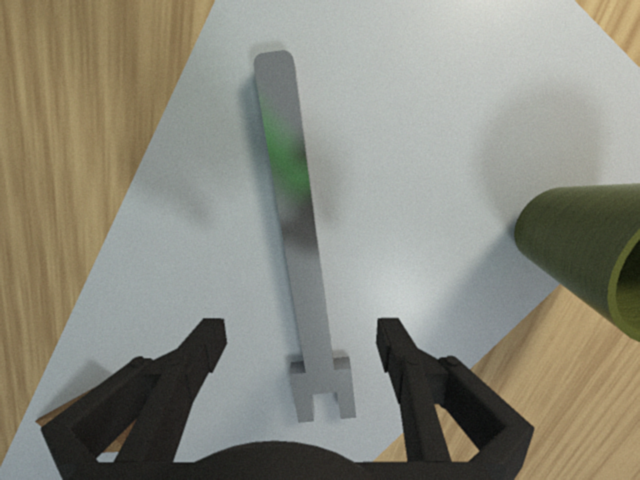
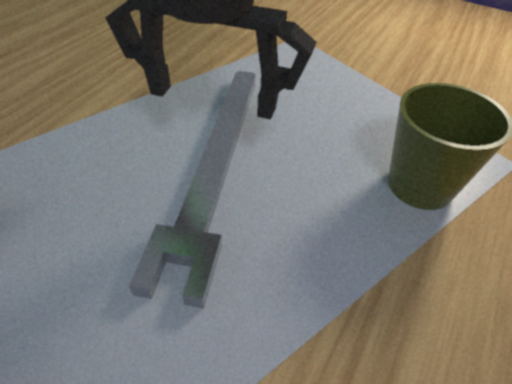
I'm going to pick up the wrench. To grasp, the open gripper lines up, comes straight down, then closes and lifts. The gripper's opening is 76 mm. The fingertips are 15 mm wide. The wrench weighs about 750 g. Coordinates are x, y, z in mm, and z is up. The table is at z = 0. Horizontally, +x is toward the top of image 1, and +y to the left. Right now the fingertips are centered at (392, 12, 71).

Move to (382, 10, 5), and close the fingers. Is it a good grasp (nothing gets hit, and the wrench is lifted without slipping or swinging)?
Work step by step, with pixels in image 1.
Open fingertips: (259, 287) and (360, 287)
Their height above the table: 5 mm
Way in: clear.
The fingers overlap it by 8 mm from their tips.
Width at the pads: 24 mm
Once gripped, the pads press on it about 5° from head-on.
Weight: about 750 g
Center of mass: (308, 287), 1 mm horizontally from the middle of where it's gripped
The pads can hold that.
Answer: Yes.

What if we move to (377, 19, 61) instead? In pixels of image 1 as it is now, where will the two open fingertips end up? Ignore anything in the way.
(222, 343) and (359, 342)

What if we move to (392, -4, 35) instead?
(271, 295) and (391, 295)

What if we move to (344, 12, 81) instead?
(228, 422) and (374, 422)

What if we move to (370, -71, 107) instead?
(410, 434) and (600, 434)
